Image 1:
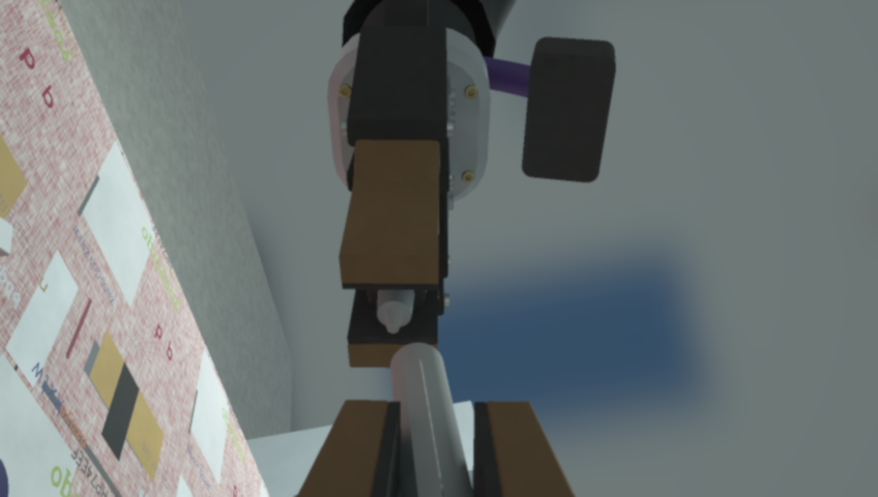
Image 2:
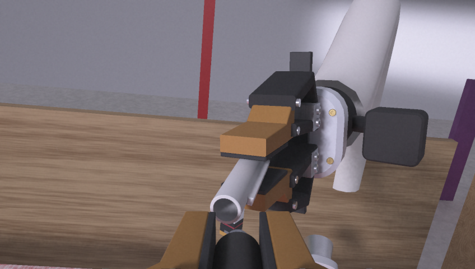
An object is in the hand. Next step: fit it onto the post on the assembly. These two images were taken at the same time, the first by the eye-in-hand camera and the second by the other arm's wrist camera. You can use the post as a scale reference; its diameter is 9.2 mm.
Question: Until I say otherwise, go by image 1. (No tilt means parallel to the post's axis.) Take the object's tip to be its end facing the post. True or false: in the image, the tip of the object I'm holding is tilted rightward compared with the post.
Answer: False
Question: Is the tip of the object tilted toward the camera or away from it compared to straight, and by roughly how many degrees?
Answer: Away from the camera, 15°
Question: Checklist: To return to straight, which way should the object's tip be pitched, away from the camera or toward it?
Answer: The tip should be pitched 15° toward the camera.
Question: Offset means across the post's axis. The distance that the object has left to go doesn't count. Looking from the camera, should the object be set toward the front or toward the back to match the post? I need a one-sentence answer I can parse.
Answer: It should be set toward the front.
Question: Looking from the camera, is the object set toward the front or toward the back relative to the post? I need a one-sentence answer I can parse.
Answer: It is set toward the back.
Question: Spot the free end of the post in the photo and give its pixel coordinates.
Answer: [392, 328]
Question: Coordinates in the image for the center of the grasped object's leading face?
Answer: [416, 365]
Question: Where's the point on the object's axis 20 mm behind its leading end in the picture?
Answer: [424, 416]
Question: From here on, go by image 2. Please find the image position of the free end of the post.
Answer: [237, 233]
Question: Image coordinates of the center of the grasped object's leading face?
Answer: [225, 209]
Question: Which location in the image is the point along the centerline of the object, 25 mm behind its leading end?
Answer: [240, 181]
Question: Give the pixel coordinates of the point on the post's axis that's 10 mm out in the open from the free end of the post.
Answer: [237, 221]
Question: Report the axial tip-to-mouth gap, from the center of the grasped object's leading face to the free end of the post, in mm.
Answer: 7.4 mm
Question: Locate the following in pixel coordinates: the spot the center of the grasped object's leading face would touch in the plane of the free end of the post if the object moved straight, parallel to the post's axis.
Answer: [224, 218]
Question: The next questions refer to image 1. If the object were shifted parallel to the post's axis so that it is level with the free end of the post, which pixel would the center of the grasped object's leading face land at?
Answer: [417, 343]
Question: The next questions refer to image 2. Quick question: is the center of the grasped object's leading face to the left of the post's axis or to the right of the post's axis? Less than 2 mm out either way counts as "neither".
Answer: Left
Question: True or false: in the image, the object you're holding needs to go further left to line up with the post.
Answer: False
